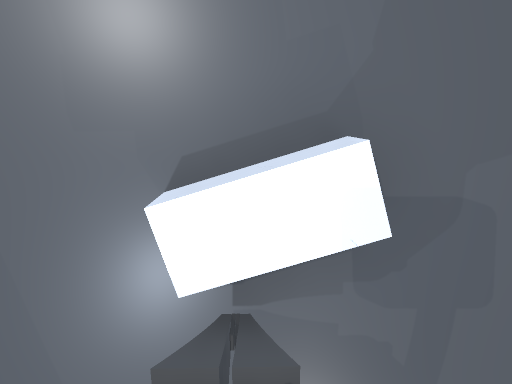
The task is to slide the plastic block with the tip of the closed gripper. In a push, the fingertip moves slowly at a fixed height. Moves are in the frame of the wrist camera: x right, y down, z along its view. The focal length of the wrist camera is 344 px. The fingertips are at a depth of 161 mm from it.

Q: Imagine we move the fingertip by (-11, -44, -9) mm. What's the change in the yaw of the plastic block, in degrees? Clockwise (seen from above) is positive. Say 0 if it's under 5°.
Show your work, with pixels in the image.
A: The push goes from (236, 320) to (209, 228).
In the image, it goes mostly up.
The center of mass is at (267, 212).
The push's line passes left of the center of mass.
Pushing up, left of the center of mass, turns it clockwise.
Answer: 29

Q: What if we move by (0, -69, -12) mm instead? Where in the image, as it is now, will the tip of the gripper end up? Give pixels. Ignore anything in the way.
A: (234, 170)

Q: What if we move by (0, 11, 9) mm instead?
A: (237, 336)

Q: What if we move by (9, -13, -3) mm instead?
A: (255, 295)
